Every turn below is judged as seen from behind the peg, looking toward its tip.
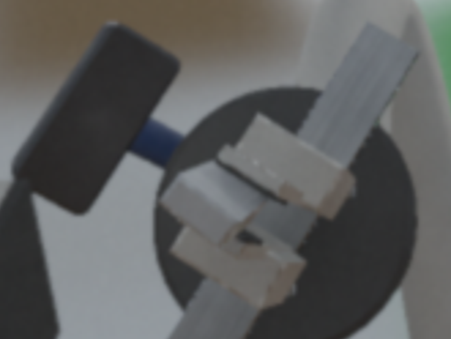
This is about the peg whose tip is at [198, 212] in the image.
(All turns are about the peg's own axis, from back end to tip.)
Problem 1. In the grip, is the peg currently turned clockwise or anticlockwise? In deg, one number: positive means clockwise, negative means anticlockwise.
-6
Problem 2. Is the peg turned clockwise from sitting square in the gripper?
no
